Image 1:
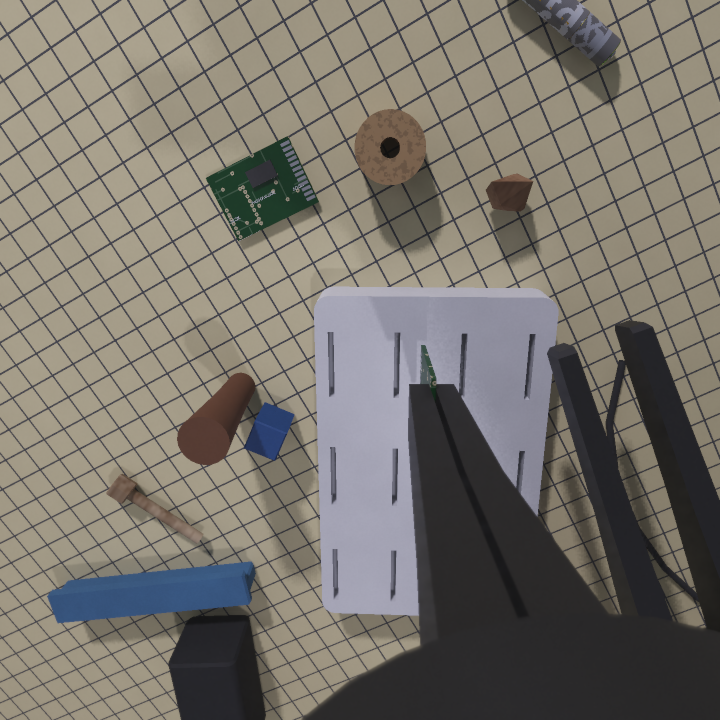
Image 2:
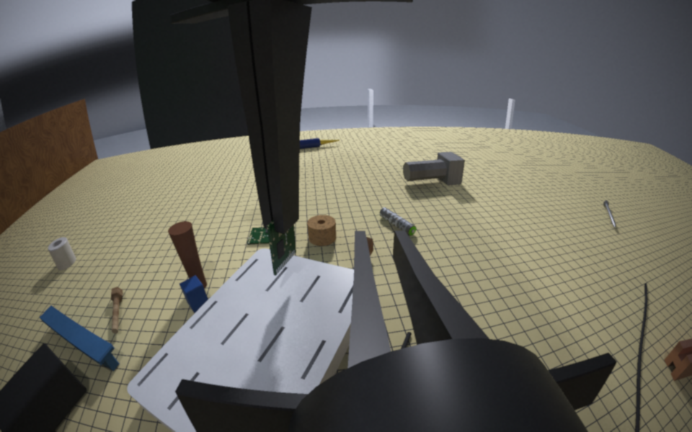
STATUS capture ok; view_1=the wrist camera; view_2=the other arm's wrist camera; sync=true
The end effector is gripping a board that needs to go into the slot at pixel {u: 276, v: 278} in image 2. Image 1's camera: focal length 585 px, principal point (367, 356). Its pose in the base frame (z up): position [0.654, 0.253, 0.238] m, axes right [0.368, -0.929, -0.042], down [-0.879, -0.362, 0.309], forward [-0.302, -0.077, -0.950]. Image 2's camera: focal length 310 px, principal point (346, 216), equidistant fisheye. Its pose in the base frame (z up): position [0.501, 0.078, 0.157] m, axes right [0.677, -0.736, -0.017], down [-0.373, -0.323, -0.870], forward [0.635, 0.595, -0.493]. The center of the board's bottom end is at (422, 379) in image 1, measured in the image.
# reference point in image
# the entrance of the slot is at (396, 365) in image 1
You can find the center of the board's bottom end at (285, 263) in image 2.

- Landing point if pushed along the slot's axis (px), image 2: (288, 281)
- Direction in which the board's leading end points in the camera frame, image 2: [-0.02, 0.87, 0.50]
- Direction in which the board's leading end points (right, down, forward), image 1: [0.00, -0.30, 0.95]
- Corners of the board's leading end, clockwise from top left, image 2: (294, 252), (296, 252), (275, 276), (273, 275)
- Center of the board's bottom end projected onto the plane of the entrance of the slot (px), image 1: (420, 365)
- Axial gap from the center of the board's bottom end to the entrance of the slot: 16 mm
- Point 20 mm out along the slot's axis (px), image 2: (272, 255)

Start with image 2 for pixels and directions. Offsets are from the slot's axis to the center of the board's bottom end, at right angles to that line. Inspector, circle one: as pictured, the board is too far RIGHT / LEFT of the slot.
Right

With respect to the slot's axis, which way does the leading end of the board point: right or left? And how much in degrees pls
2.2° left
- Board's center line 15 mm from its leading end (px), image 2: (283, 244)

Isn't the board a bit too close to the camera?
Yes

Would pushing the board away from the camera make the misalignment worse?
No
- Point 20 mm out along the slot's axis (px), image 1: (397, 383)
